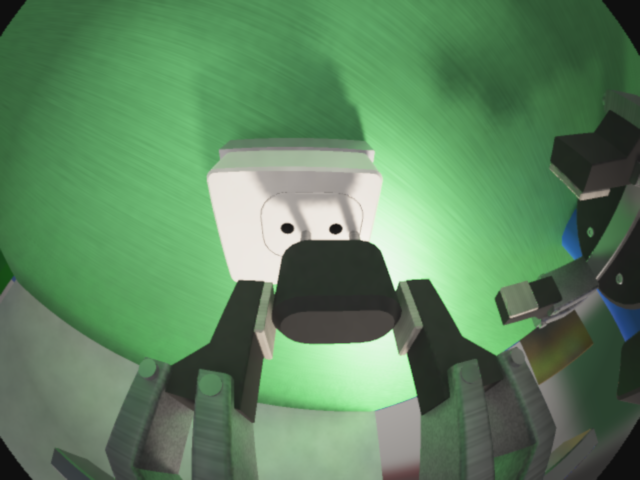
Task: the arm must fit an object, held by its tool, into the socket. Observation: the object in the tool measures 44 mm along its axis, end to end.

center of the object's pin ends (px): (330, 234)
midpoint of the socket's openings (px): (311, 228)
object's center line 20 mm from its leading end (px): (333, 267)
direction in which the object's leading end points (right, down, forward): [0.00, -0.55, 0.83]
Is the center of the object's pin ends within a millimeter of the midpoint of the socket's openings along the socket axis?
yes
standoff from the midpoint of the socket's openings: 1 mm
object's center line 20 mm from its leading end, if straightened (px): (334, 270)
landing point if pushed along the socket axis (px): (330, 233)
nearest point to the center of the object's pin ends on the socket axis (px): (311, 229)
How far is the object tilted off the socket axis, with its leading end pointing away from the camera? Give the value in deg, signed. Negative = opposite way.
4
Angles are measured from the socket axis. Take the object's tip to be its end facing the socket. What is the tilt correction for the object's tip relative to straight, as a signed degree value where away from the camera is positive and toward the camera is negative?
-4°
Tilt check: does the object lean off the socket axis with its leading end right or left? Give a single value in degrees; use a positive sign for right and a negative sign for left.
1
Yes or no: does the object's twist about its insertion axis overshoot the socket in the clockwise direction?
No
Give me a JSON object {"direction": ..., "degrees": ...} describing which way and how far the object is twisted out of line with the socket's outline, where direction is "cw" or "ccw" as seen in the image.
{"direction": "ccw", "degrees": 2}
